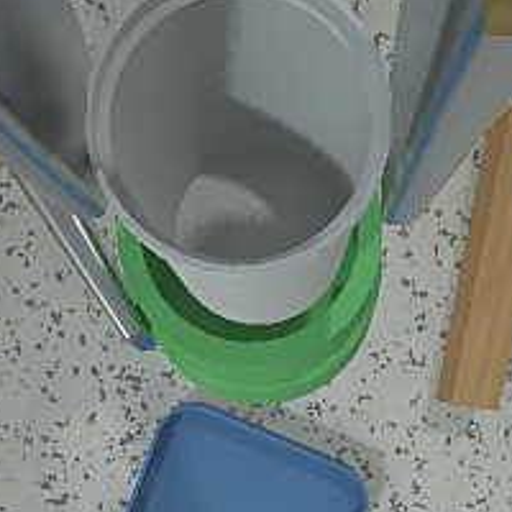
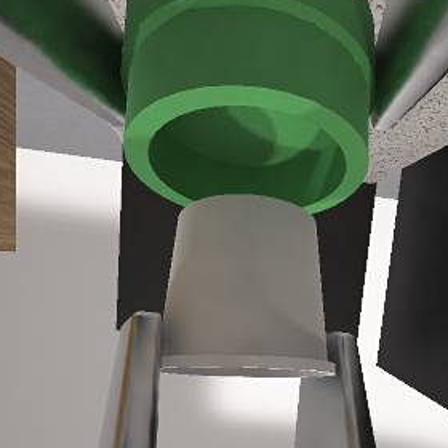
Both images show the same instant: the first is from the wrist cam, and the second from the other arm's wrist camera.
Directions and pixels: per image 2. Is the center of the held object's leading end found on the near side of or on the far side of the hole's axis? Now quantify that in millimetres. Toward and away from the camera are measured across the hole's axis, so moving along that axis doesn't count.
far side, 5.6 mm
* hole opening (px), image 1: (249,232)
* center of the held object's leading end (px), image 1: (257,236)
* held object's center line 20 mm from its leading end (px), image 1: (247,172)
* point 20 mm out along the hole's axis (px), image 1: (238,173)
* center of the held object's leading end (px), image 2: (248,226)
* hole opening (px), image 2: (249,171)
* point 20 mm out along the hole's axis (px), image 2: (246,263)
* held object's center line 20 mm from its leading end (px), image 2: (245,315)
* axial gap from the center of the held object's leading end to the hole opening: 9.8 mm
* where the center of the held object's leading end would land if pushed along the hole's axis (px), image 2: (249,184)
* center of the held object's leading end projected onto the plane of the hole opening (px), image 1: (261,260)

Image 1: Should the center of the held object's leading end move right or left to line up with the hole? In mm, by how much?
left, 1.3 mm

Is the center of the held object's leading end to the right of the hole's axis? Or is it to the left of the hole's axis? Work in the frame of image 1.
right
